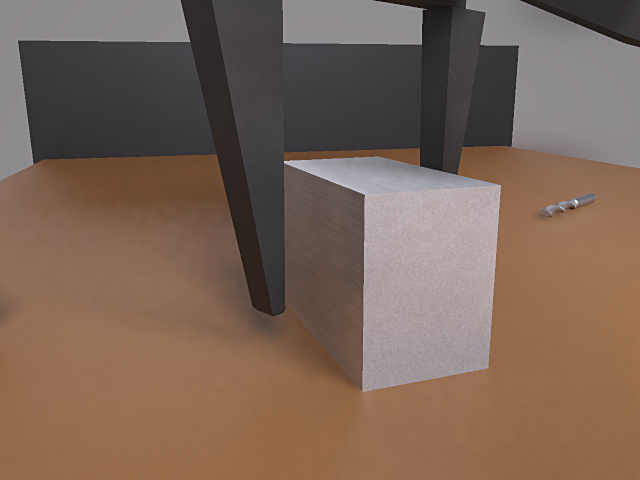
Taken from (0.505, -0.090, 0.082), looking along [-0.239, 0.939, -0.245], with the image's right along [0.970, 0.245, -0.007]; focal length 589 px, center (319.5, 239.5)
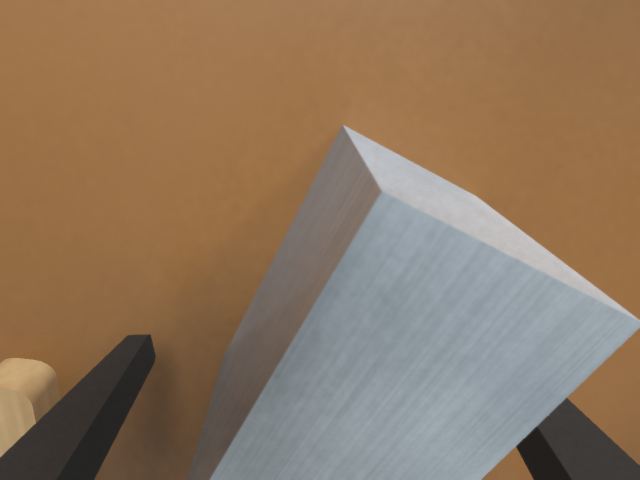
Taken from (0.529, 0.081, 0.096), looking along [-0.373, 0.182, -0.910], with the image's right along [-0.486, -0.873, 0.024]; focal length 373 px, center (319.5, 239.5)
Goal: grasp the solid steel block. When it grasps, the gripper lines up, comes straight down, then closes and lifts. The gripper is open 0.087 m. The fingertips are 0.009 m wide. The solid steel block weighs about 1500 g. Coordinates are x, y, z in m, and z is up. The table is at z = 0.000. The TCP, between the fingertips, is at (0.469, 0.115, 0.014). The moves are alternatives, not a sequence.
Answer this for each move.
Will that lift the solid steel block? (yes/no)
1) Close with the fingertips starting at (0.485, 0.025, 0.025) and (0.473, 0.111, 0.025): no
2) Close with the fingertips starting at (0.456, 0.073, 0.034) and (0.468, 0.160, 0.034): no
